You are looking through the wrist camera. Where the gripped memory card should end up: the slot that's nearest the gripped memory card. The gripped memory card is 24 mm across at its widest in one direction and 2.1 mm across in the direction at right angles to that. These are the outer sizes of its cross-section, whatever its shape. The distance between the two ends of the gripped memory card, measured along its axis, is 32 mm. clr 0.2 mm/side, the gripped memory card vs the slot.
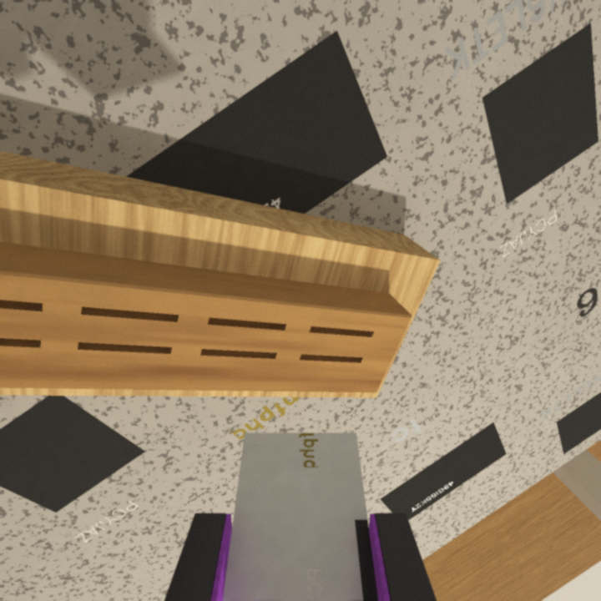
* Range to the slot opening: 13.0 cm
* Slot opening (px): (248, 324)
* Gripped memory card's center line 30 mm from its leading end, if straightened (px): (361, 574)
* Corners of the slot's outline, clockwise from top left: (209, 317), (286, 324), (284, 330), (207, 324)
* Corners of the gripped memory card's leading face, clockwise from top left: (244, 432), (356, 432), (355, 438), (245, 438)
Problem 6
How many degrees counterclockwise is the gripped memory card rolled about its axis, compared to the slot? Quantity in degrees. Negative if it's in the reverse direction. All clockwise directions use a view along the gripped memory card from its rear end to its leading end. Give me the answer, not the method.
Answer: 18
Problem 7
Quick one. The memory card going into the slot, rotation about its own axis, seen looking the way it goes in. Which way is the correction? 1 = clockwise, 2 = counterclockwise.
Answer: 1
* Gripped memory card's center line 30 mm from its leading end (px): (300, 589)
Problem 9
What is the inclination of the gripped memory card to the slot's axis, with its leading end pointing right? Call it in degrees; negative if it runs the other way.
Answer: 19
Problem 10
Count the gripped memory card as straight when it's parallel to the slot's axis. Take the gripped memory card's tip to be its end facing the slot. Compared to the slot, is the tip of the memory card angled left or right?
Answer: Right.
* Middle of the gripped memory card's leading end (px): (300, 435)
